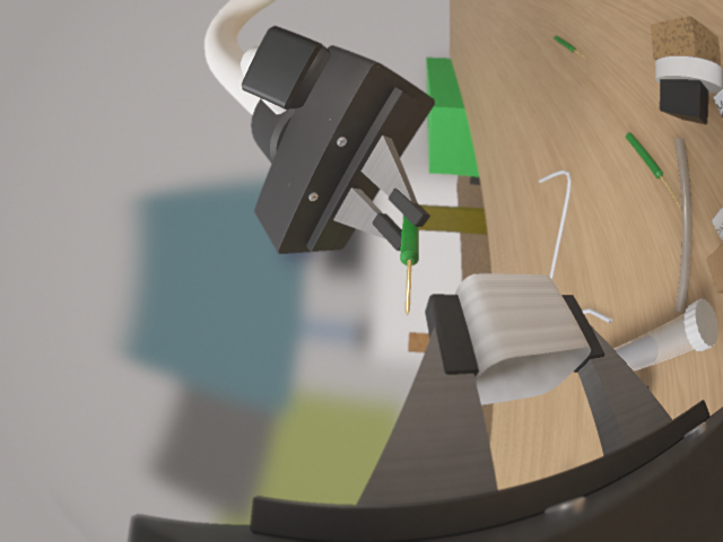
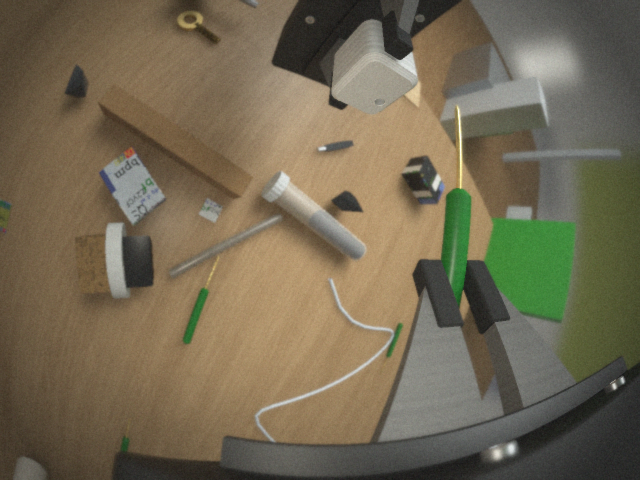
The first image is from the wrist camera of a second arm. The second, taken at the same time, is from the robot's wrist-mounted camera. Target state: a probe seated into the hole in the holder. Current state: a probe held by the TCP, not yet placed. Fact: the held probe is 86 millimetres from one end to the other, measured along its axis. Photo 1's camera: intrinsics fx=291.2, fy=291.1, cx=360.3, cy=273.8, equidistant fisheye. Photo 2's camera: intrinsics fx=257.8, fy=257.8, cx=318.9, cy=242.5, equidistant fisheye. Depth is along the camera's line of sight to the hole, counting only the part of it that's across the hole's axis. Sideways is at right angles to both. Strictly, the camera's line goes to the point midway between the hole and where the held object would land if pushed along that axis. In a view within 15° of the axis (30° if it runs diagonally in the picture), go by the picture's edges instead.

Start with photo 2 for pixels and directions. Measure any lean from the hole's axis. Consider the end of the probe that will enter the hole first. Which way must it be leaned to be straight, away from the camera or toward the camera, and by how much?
Away from the camera, 8.2°
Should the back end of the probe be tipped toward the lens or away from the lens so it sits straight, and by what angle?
Toward the lens, 8.2°
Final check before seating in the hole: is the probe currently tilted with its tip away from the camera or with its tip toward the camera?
It is tilted with its tip 8.2° toward the camera.
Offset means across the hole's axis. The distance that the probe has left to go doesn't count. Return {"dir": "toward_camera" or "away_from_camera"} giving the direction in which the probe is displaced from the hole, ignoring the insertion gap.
{"dir": "toward_camera"}
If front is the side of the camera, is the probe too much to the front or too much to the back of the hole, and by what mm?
Too much to the front, 7 mm.
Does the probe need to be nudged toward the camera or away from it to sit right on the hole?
Away from it
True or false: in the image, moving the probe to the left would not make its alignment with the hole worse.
True
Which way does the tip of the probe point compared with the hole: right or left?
Right
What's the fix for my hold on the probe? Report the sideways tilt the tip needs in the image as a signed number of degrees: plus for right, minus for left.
-5.8°
